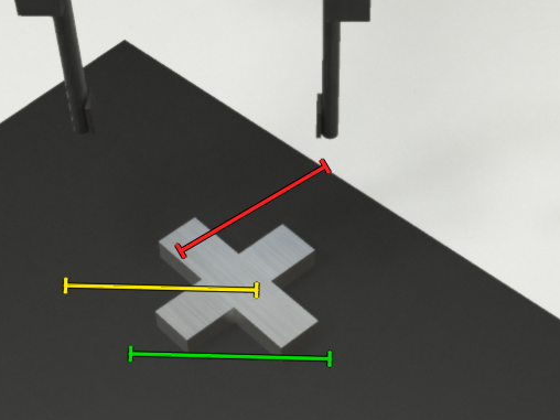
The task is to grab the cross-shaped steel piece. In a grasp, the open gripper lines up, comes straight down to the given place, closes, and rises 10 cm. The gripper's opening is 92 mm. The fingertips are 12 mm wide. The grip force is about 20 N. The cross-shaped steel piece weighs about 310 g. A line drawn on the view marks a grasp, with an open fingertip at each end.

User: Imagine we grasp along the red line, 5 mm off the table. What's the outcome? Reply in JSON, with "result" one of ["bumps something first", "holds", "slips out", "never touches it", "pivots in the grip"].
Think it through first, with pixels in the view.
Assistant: Open fingertips: [180, 251] and [325, 166]
Way in: a finger hits the cross-shaped steel piece at [183, 250].
Answer: {"result": "bumps something first"}
